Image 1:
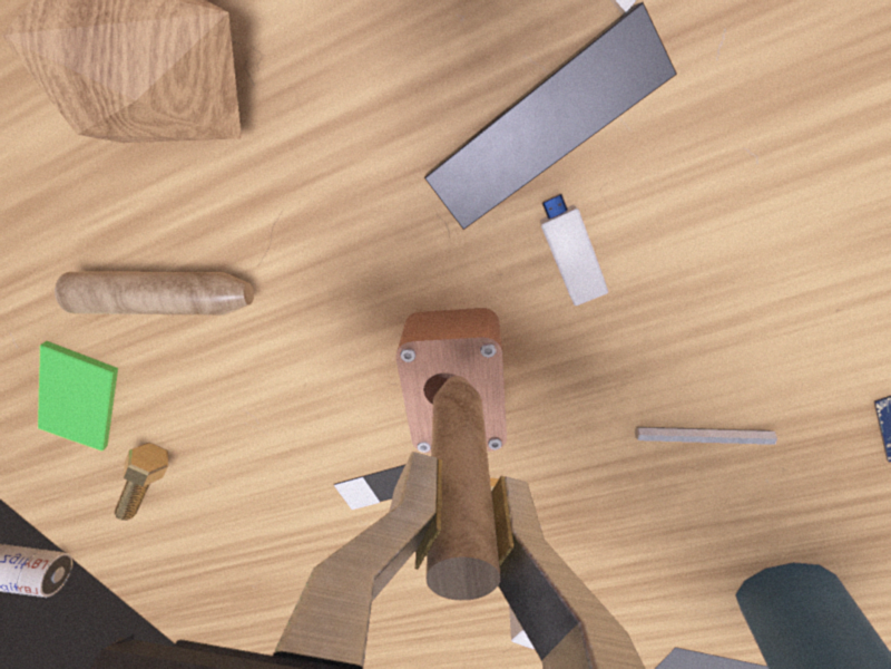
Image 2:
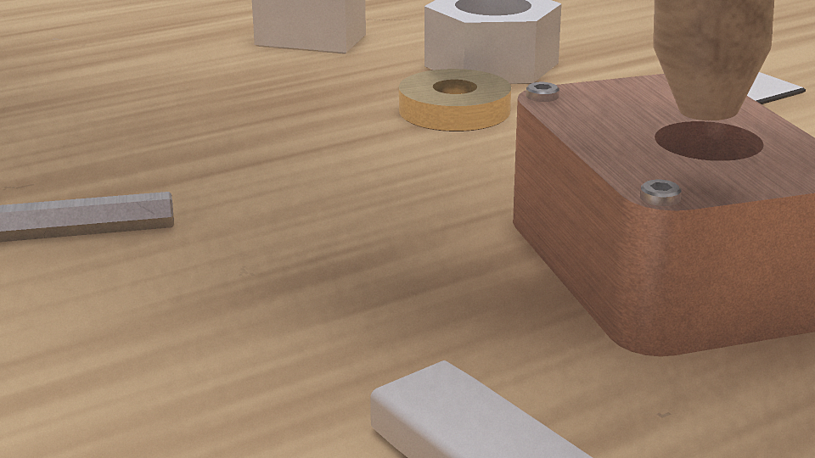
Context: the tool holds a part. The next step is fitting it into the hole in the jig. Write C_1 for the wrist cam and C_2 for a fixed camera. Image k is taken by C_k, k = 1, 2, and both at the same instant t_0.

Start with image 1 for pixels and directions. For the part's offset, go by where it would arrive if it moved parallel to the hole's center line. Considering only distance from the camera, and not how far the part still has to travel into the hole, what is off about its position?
It is too close to the camera

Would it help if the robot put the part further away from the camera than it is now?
Yes
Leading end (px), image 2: [708, 110]
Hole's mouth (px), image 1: [445, 391]
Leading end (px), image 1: [457, 385]
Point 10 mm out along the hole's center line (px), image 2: [714, 86]
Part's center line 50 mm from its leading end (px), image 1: [460, 485]
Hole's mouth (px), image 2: [708, 140]
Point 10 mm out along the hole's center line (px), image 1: [443, 405]

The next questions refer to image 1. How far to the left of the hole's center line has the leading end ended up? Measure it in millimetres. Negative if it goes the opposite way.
-4.6

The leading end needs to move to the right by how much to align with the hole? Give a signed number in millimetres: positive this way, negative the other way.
-4.6

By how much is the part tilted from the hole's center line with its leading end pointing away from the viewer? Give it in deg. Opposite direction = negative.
-1.0
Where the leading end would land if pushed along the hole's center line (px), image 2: [702, 164]
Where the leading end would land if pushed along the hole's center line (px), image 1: [458, 371]

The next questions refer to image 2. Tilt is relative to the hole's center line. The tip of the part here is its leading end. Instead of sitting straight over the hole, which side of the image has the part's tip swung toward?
Right

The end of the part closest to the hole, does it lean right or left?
It leans right.
